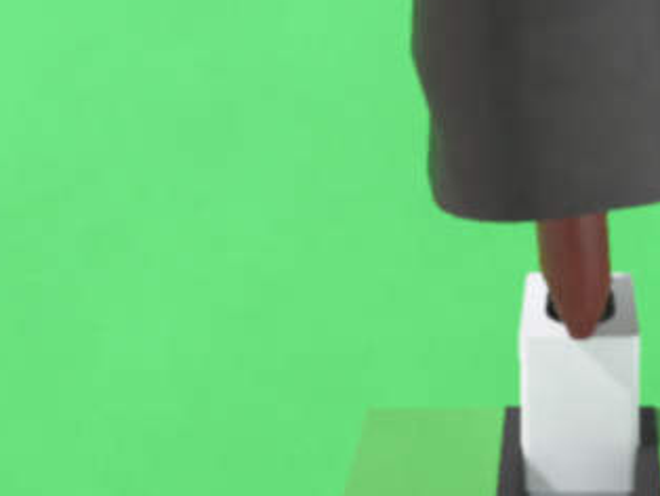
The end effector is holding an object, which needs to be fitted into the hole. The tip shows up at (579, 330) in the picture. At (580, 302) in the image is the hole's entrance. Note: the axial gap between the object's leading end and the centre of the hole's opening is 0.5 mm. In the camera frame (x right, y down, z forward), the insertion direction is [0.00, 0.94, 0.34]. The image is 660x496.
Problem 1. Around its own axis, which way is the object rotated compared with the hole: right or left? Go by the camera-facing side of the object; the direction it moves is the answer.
right
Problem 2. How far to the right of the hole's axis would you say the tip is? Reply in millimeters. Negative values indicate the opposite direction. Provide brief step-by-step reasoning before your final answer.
Tip at (579, 330), hole at (580, 302)
Gap along the axis ≈ 0.5 mm
Pushed straight in, it lands at (579, 335)
Its miss has a component of 0.5 px left
Scale that way ≈ 10.72 px/mm
Offset = 0.5 / 10.72 = 0.0 mm
Answer: 0.0
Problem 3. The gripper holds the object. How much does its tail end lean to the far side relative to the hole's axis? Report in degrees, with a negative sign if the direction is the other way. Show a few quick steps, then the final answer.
If it were straight, the object would be seen about 63° from end-on
It's seen about 62° from end-on
Its tail end leans 63 - 62 = 1° to the near side, so its tip points to the far side
Answer: -1
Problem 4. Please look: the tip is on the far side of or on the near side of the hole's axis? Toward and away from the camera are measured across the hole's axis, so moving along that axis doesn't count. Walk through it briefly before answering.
Tip at (579, 330), hole at (580, 302)
Gap along the axis ≈ 0.5 mm
Pushed straight in, it lands at (579, 335)
Its miss has a component of 32.6 px to the near side
Scale that way ≈ 4.72 px/mm
Offset = 32.6 / 4.72 = 6.9 mm
Answer: near side
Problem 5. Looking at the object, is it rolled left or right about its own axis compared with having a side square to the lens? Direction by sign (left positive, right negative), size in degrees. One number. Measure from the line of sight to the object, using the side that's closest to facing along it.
-10
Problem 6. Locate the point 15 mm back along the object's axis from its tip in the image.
(566, 172)
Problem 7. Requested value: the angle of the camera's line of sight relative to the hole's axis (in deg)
65
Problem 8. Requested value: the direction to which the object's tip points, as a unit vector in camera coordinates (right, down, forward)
[0.07, 0.93, 0.36]
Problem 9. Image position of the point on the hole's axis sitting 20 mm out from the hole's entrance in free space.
(580, 99)
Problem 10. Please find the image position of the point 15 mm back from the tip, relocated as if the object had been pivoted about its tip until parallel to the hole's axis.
(579, 170)
